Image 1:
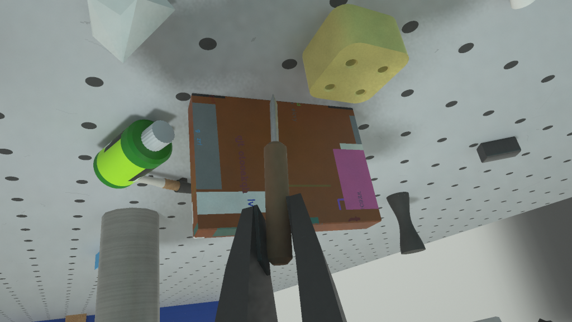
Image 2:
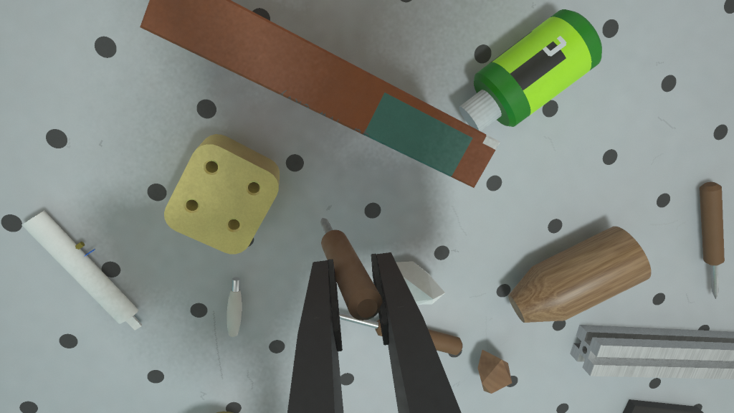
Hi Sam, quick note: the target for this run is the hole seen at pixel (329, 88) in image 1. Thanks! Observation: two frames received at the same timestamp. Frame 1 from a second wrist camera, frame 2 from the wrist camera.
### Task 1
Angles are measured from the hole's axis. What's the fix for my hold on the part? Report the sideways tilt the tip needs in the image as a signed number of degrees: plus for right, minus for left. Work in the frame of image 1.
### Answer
-6°

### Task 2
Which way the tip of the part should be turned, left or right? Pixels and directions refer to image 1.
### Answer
It should be turned to the left.

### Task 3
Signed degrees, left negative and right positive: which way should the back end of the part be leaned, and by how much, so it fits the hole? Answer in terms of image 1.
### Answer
+6°

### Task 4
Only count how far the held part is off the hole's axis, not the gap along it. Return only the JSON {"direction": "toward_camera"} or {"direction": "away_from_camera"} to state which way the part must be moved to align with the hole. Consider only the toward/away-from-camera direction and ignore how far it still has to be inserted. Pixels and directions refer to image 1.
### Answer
{"direction": "away_from_camera"}

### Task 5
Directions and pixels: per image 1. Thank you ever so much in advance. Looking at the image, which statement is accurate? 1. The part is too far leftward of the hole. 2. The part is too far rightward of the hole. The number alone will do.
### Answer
1
